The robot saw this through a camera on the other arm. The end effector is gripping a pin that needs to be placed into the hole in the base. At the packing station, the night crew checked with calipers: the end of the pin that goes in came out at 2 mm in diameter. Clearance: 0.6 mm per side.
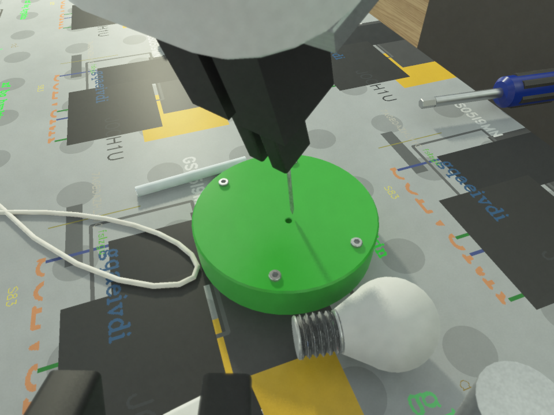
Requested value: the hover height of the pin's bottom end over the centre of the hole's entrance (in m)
0.0015 m
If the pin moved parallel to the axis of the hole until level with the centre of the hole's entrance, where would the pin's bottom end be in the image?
(292,216)
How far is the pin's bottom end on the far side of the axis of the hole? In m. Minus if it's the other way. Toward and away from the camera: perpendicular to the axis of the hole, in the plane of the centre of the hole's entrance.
0.0028
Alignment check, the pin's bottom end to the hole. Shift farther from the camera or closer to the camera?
closer
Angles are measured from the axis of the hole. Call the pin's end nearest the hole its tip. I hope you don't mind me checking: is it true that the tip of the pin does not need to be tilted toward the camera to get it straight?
Yes
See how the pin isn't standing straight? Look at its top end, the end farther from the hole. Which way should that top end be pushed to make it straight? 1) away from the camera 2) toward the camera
2
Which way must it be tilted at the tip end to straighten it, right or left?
left
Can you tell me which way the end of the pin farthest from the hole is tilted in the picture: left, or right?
Left
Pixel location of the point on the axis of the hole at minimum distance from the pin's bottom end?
(288,218)
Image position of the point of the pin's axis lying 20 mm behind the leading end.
(289,178)
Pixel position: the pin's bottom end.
(292,214)
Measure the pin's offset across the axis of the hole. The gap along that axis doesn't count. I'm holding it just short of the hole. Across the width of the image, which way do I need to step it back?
To the left.
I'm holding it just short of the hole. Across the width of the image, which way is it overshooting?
To the right.
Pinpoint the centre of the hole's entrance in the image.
(288,220)
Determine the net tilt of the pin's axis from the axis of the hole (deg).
14°
